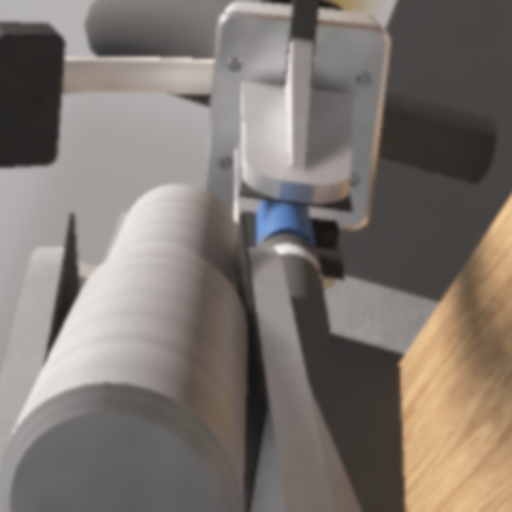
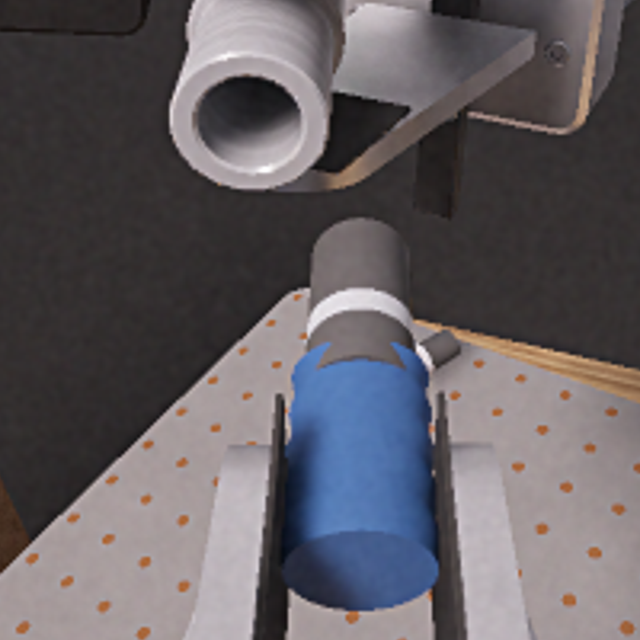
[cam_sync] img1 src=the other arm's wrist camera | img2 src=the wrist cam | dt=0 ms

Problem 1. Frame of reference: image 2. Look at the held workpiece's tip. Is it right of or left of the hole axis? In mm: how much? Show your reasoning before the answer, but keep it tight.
Tip at [360, 256], hole at [249, 125]
Gap along the axis ≈ 0.2 mm
Pushed straight in, it lands at [360, 255]
Its miss has a component of 121.7 px right
Scale that way ≈ 8.19 px/mm
Offset = 121.7 / 8.19 = 14.9 mm
Answer: Right, 14.9 mm
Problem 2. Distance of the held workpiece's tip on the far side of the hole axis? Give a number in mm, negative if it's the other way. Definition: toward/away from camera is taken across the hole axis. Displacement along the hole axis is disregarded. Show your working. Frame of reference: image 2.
Image 2: tip at [360, 256], hole at [249, 125]
Image 1: tip at [292, 331], hole at [181, 239]
Let g be the gap along the axis, d the offset away from image 2's camera, and s the offset to the right in image 2
s ≈ 14.9 mm
In image 2 it looks 13.7 mm out along the axis: 0.51 g + 0.86 d - 0.1 s = 13.7
In image 1 it looks 20.7 mm across the axis (right is positive): 0.97 d + 0.24 s = 20.7
Solving: g = 0.0 mm, d = 17.7 mm
Answer: 17.7
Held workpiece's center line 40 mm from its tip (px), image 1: [283, 223]
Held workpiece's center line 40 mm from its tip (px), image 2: [360, 520]
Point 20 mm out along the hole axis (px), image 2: [230, 224]
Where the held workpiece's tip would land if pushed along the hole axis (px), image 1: [292, 332]
